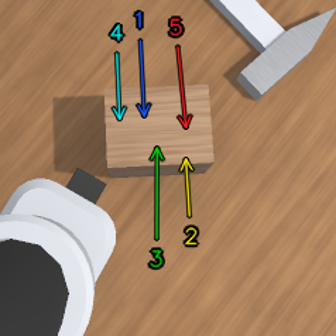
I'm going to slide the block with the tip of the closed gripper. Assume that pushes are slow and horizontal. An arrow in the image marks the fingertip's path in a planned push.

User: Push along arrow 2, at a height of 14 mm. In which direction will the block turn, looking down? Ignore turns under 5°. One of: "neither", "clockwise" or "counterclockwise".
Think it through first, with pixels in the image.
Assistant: The push goes from (189, 216) to (185, 159).
In the image, it goes mostly up.
The center of mass is at (157, 134). Projected to the push's height, it's at (156, 138).
The push's line passes right of the center of mass.
Pushing up, right of the center of mass, turns it counterclockwise.
Answer: counterclockwise
